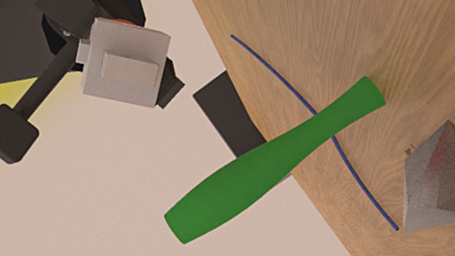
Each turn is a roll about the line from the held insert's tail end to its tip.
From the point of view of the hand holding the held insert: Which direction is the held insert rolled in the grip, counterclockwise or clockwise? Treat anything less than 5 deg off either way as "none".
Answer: clockwise
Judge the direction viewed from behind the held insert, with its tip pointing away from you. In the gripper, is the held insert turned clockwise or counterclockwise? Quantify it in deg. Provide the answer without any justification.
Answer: 29.5 deg clockwise
